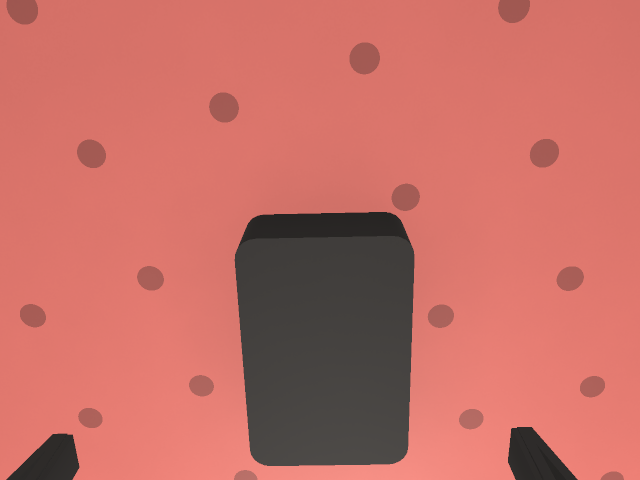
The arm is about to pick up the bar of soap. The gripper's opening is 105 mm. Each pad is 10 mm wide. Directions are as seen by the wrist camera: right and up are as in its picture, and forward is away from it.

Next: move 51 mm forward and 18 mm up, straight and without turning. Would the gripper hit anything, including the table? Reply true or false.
false

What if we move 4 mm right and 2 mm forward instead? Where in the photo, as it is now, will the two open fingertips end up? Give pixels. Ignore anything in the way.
[95, 448] and [521, 442]

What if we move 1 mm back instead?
[76, 451] and [512, 445]

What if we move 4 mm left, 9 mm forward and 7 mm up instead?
[77, 412] and [483, 406]

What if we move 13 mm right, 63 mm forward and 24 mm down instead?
[190, 450] and [486, 446]
